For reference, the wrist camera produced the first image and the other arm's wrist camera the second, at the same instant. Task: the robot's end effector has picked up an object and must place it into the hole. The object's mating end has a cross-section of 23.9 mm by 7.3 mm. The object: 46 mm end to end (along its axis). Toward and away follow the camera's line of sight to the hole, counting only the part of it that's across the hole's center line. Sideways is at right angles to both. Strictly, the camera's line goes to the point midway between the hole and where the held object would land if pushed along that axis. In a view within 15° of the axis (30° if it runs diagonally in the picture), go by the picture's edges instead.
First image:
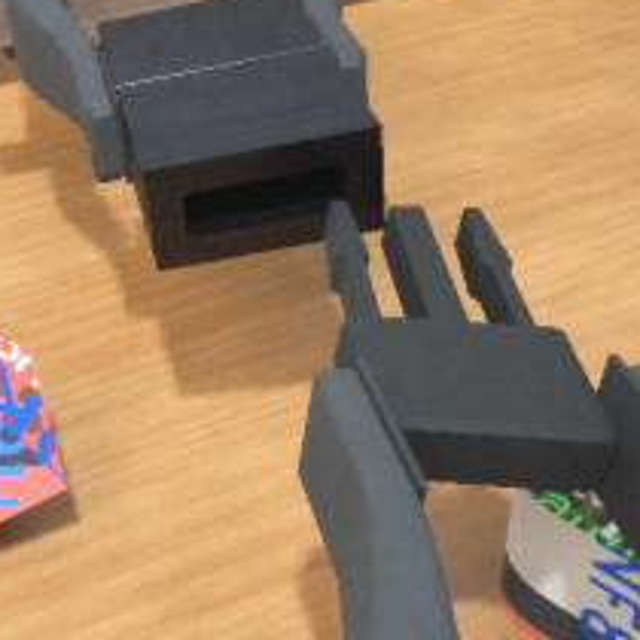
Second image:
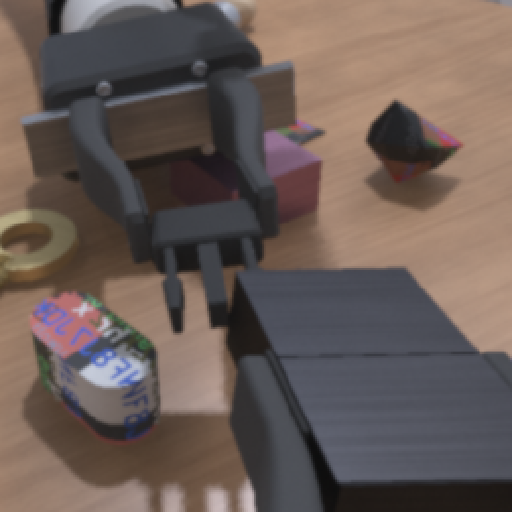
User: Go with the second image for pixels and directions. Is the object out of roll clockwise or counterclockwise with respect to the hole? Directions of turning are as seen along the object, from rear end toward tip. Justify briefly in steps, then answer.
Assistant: Across its tip, its midline runs from [171, 321] to [268, 310]
Matched to the hole, that would run from [171, 313] to [268, 318]
So it's rolled about 12° clockwise
Final answer: clockwise
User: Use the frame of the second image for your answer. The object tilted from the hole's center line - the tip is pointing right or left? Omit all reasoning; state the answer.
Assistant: left
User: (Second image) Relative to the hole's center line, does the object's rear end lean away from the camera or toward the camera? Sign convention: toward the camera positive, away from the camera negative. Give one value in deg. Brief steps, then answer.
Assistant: Tip at [219, 316]
30 mm back along its center line: [207, 248]
If it were straight, that would be at [191, 247]
The difference has a component of 7.2 px away from the camera
At about 3.22 px/mm, that's 7.2 / 3.22 = 2.2 mm
Its rear end leans asin(2.2 / 30) = 4° that way, so its tip points toward the camera
Final answer: -4
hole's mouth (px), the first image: [265, 201]
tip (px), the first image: [400, 223]
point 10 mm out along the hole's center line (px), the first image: [283, 238]
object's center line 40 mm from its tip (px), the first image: [473, 420]
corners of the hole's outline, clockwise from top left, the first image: [181, 194], [347, 162], [349, 208], [187, 238]
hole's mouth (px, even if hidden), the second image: [312, 305]
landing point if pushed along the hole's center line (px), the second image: [224, 328]
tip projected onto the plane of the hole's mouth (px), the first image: [390, 207]
